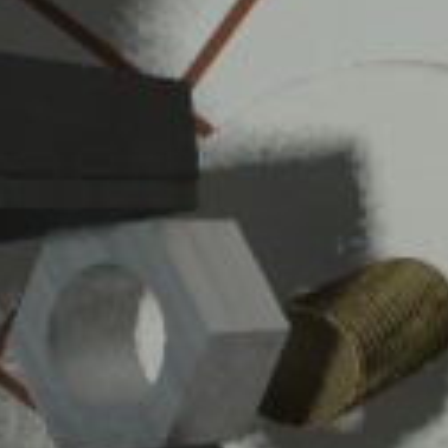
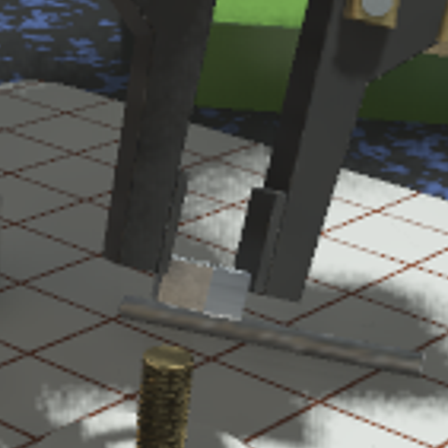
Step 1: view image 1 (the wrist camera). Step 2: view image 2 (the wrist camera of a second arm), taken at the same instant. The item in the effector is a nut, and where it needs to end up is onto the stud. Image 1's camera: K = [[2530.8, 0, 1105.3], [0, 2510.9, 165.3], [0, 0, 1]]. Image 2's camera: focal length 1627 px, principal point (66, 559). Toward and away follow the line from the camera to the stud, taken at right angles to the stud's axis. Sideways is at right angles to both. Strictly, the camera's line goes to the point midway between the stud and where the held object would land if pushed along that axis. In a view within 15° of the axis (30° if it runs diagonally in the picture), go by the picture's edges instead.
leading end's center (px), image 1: (192, 333)
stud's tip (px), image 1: (295, 368)
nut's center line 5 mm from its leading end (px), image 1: (128, 337)
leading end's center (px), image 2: (195, 309)
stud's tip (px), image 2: (168, 355)
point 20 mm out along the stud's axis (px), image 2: (181, 227)
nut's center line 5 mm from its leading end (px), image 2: (202, 276)
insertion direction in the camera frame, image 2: [-0.06, 0.85, 0.52]
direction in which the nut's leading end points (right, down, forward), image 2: [-0.21, 0.95, 0.23]
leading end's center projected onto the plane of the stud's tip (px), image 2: (190, 347)
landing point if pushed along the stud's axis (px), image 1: (237, 314)
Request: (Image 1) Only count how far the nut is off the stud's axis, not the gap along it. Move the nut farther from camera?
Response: No
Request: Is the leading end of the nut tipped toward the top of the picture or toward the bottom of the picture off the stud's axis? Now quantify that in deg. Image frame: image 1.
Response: down, 15°
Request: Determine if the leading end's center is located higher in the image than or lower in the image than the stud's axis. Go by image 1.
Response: higher
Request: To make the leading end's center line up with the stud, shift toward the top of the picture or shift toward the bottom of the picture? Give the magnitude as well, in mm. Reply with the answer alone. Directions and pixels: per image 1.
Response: down, 4.5 mm
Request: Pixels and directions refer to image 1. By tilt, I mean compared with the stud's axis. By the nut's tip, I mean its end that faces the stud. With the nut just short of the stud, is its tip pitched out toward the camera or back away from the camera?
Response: Out toward the camera
